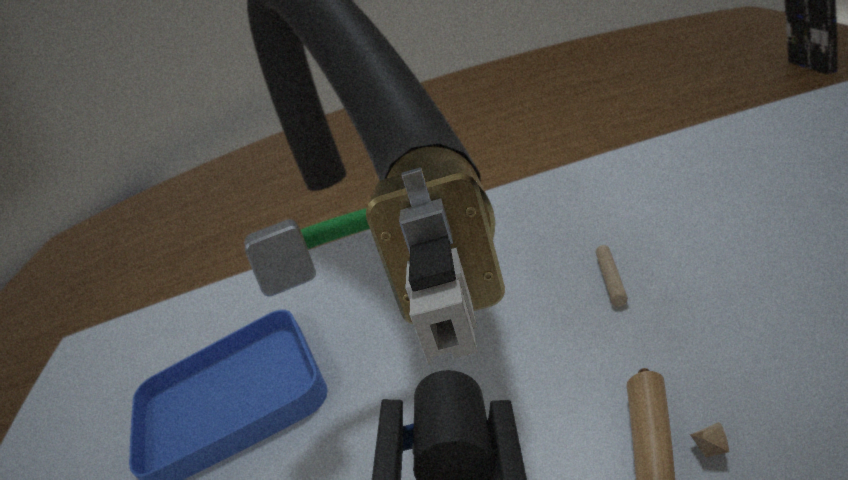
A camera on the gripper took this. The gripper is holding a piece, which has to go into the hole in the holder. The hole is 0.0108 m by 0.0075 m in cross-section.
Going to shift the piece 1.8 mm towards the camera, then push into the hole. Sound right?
Not yet. Twist the piece 3.5° clockwise, as seen from its back end. Then make that move, and guide it straight in.
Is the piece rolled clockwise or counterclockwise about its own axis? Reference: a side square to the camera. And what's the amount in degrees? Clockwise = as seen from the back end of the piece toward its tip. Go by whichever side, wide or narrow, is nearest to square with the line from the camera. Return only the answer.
counterclockwise, 15.1°
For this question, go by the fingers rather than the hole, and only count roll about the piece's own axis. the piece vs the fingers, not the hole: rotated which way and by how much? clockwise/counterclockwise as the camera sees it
counterclockwise, 21.0°
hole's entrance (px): (444, 334)
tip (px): (445, 366)
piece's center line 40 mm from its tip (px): (453, 458)
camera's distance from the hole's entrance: 16.4 cm
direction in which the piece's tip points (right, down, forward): [-0.02, -0.36, 0.93]
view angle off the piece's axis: 35.9°
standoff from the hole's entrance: 16.0 mm
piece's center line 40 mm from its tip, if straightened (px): (453, 458)
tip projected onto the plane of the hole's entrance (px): (443, 339)
